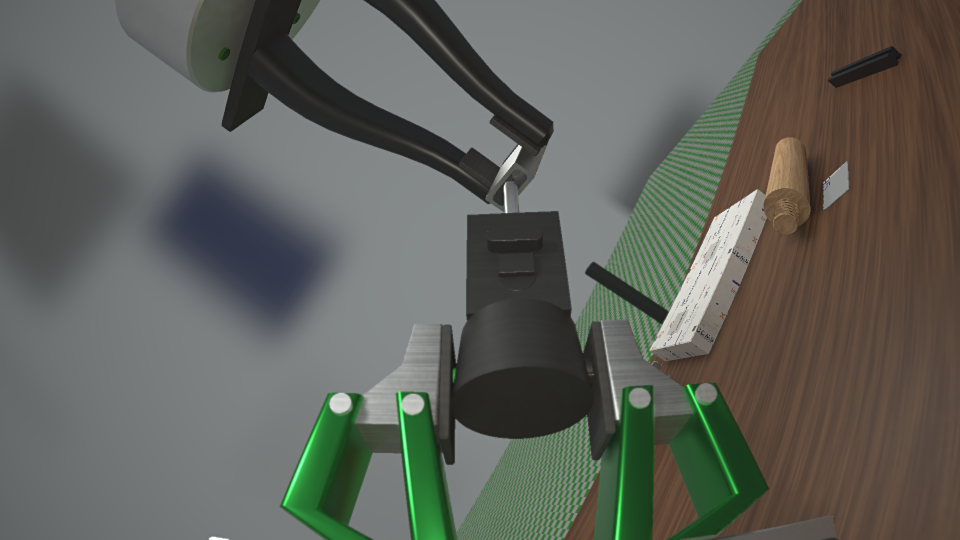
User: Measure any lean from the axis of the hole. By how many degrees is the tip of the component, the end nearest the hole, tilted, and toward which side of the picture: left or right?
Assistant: 18° to the left
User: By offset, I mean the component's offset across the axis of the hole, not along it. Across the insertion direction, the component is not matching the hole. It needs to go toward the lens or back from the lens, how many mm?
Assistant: Back from the lens, 5.3 mm.
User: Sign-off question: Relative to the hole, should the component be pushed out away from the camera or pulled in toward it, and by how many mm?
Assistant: Out away from the camera, 5.3 mm
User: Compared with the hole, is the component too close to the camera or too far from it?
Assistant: Too close
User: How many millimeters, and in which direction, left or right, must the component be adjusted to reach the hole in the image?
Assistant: 1.3 mm, left
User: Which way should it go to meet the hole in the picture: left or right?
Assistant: Left
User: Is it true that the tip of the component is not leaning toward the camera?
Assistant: No
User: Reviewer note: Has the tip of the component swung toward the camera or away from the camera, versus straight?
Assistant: The tip has swung 4° toward the camera.
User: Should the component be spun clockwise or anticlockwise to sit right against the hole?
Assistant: clockwise
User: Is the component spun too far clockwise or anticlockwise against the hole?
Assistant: anticlockwise
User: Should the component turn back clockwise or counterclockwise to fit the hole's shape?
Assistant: clockwise
